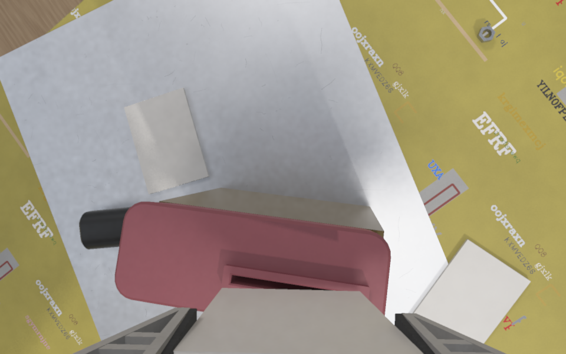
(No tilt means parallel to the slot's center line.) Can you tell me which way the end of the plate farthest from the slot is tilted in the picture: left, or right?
Right
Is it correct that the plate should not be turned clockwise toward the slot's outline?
No
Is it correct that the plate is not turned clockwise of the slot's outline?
Yes
